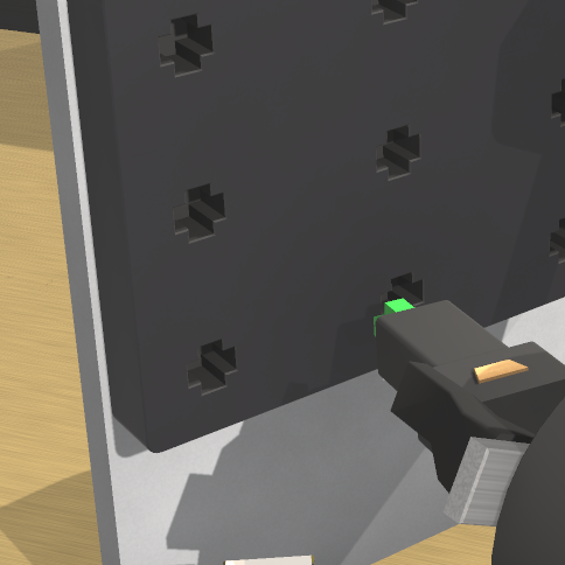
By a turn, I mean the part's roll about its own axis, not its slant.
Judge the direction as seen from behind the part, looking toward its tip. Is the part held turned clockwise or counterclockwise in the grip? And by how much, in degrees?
counterclockwise, 26 deg
